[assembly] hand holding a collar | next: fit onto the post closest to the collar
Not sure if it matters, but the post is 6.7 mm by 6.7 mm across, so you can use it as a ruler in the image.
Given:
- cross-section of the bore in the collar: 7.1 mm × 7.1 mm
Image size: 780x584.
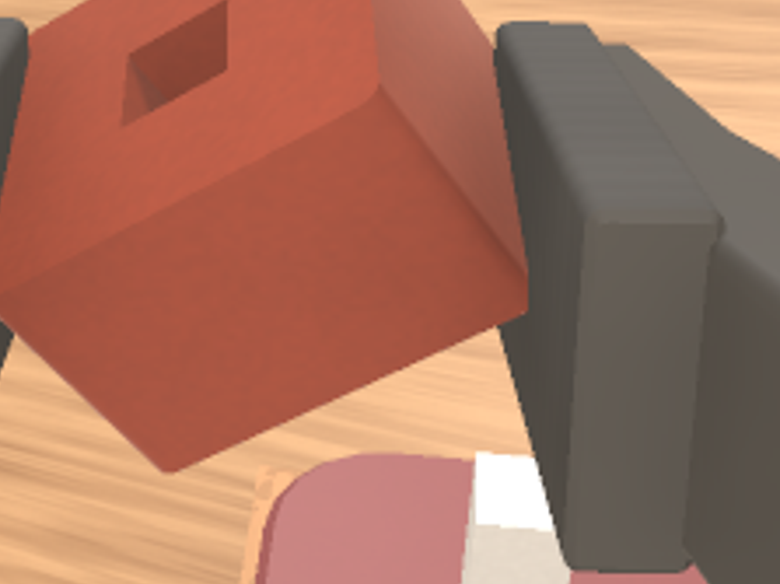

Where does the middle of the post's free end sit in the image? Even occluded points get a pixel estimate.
(525, 491)
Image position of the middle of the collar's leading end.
(335, 249)
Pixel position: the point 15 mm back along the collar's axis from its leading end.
(195, 85)
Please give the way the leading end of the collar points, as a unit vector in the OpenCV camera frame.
[0.56, 0.65, 0.52]
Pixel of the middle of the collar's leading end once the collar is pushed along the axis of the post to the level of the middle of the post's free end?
(324, 474)
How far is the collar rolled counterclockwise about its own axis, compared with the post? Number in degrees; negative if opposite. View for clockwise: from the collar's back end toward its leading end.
6
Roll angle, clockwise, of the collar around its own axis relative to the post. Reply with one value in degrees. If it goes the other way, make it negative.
-6
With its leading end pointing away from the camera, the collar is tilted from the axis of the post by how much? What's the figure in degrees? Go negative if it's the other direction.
10
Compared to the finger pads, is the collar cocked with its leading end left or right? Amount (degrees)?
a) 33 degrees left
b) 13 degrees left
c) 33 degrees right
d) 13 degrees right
c
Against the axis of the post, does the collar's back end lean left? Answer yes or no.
yes
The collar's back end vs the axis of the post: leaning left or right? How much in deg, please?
left, 33 degrees
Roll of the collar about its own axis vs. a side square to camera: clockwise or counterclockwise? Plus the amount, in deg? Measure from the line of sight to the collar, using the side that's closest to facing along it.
clockwise, 24 degrees
